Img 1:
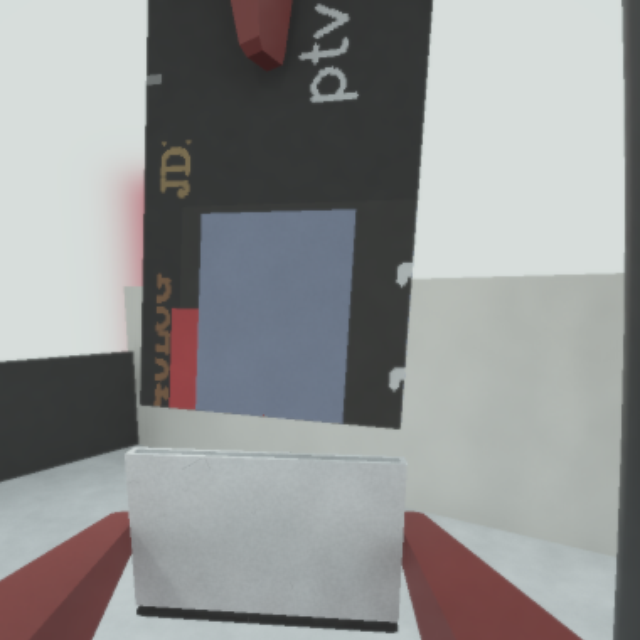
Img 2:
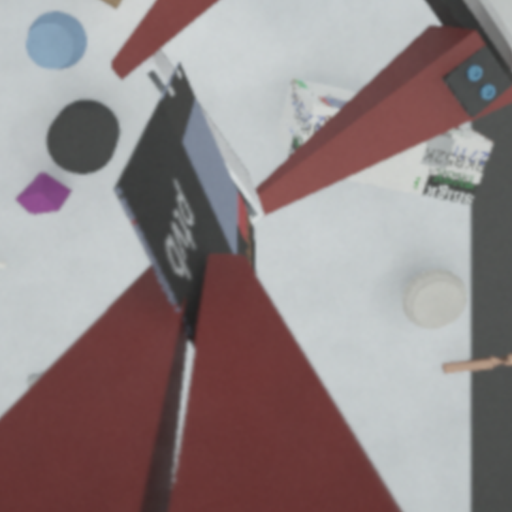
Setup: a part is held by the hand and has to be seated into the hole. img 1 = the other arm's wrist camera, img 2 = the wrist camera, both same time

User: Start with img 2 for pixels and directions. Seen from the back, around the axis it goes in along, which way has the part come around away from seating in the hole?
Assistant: Clockwise
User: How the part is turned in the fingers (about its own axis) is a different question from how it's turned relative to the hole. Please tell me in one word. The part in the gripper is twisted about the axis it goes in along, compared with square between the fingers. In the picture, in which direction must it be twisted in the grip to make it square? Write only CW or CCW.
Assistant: CW
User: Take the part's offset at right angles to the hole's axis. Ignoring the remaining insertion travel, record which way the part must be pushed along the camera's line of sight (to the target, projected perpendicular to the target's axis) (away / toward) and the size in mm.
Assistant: Away, 2 mm
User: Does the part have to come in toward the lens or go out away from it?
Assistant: out
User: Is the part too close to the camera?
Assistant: Yes.
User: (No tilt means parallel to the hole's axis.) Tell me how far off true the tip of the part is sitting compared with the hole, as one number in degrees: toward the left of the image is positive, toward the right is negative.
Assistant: -7°
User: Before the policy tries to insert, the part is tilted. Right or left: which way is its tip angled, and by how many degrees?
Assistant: Right, 7 degrees
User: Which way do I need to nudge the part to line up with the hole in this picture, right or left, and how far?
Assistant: Left, 4 mm
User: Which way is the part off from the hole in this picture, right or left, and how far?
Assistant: Right, 4 mm
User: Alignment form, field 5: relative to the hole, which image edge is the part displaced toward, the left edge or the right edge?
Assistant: Right edge
